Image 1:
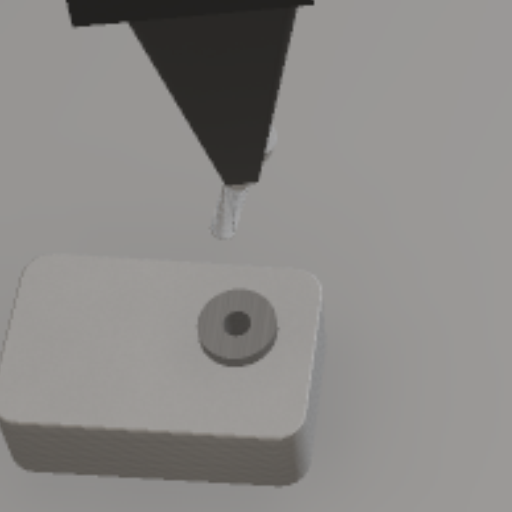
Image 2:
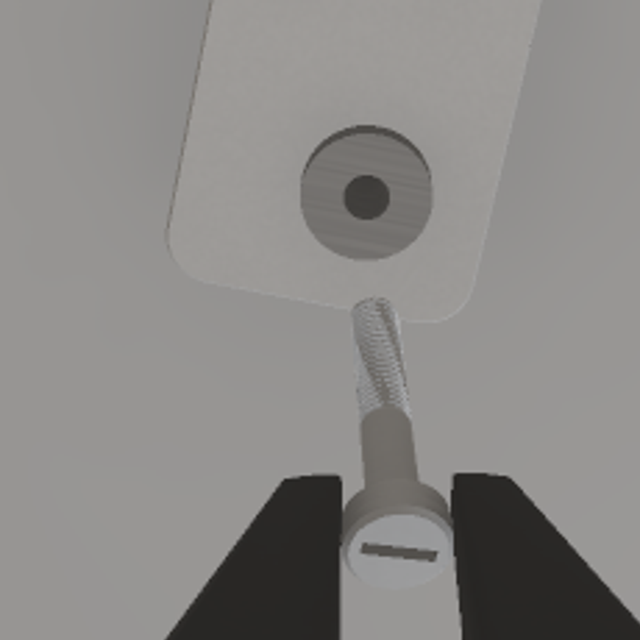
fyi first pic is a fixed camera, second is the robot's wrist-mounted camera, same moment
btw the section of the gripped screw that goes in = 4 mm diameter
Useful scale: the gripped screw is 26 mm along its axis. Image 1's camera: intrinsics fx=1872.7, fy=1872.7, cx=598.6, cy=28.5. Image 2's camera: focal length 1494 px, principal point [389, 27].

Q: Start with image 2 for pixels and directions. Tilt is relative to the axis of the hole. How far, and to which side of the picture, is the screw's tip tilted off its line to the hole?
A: 3° to the left
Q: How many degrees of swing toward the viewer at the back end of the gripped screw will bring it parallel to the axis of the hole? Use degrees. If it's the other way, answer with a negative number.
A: 15
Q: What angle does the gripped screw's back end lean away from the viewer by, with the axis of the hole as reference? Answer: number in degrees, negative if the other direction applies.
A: 15
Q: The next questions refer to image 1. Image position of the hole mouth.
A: [236, 323]
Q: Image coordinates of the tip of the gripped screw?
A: [222, 230]
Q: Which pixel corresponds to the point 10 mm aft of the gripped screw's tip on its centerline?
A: [233, 194]
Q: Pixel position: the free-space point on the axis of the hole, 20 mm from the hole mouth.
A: [227, 266]
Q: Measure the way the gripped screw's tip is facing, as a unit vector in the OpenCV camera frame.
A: [-0.32, 0.65, 0.69]
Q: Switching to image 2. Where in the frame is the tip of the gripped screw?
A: [373, 315]
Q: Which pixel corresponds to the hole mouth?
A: [366, 197]
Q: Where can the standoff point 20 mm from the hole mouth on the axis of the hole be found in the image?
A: [368, 267]
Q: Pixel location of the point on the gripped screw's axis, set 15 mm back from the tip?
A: [387, 441]
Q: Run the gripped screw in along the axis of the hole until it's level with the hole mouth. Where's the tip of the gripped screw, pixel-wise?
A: [370, 197]
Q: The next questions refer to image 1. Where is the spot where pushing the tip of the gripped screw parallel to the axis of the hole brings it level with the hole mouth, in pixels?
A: [236, 321]
